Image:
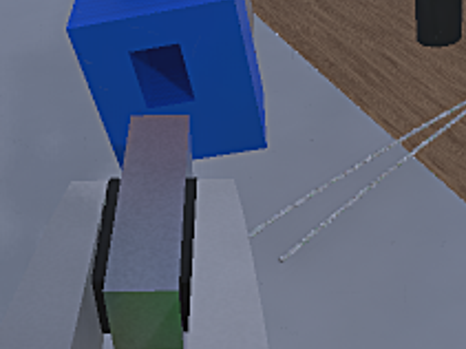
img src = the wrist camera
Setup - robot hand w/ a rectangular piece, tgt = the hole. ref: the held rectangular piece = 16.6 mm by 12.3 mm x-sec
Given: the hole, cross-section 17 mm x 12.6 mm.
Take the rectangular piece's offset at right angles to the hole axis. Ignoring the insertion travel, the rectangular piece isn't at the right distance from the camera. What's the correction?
Move it farther from the camera.
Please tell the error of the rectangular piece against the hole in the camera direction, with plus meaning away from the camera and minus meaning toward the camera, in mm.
-1.4 mm
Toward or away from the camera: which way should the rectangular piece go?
Away from the camera
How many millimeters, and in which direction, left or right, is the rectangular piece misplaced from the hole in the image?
1.7 mm, right
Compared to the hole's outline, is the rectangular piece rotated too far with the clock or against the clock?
with
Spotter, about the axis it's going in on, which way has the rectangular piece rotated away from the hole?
Clockwise
